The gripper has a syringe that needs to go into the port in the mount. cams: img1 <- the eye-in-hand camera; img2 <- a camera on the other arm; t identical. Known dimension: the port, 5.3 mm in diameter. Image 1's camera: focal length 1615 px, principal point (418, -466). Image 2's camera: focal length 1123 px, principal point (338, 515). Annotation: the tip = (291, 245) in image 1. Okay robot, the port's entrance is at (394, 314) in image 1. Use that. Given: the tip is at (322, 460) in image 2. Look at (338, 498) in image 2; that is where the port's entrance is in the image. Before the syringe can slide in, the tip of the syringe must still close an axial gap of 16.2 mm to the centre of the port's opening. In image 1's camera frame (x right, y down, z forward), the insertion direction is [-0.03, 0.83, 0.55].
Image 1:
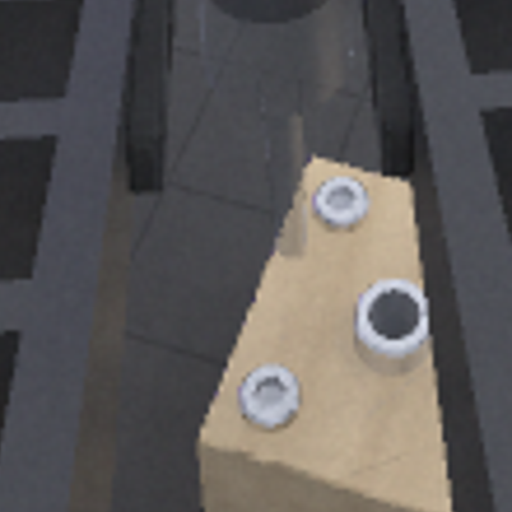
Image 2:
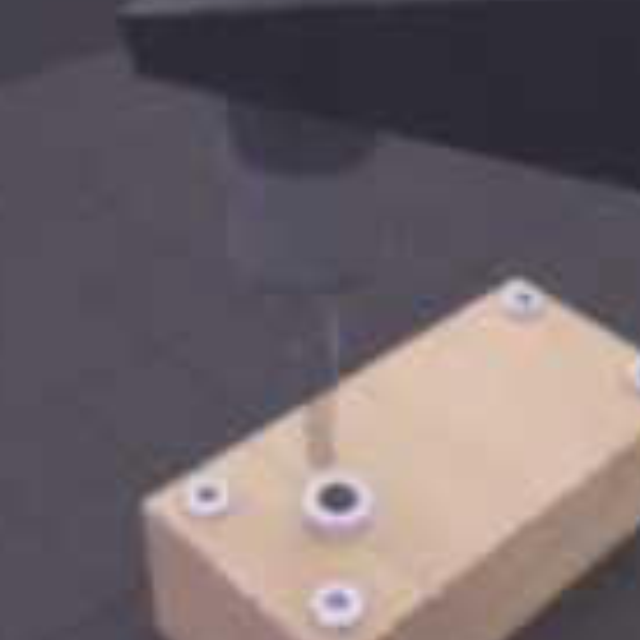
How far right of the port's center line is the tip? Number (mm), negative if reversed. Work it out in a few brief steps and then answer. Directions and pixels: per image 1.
Tip at (291, 245), port at (394, 314)
Gap along the axis ≈ 16.2 mm
Pushed straight in, it lands at (294, 341)
Its miss has a component of 100.0 px left
Scale that way ≈ 9.98 px/mm
Offset = 100.0 / 9.98 = 10.0 mm
Answer: -10.0

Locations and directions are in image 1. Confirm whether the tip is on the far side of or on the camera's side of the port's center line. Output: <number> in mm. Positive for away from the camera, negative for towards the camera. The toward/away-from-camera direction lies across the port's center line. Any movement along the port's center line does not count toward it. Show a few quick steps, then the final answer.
Image 1: tip at (291, 245), port at (394, 314)
Image 2: tip at (322, 460), port at (338, 498)
Let g be the gap along the axis, d the offset away from image 1's camera, and s the offset to the right in image 1
s ≈ -10.0 mm
In image 1 it looks 5.6 mm out along the axis: 0.51 g + 0.86 d + 0.05 s = 5.6
In image 2 it looks -1.8 mm across the axis (right is positive): -0.91 d + 0.41 s = -1.8
Solving: g = 16.2 mm, d = -2.5 mm
Answer: -2.5

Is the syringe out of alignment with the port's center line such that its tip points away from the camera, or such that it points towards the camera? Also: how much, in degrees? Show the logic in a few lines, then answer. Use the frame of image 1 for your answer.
Tip at (291, 245)
30 mm back along its center line: (275, 14)
If it were straight, that would be at (284, 34)
The difference has a component of 21.0 px away from the camera
At about 9.59 px/mm, that's 21.0 / 9.59 = 2.2 mm
Its back end leans asin(2.2 / 30) = 4° that way, so its tip points towards the camera
Answer: Towards, 4 degrees
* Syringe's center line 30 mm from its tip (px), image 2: (308, 195)
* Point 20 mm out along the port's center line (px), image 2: (347, 367)
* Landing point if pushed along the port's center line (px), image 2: (316, 563)
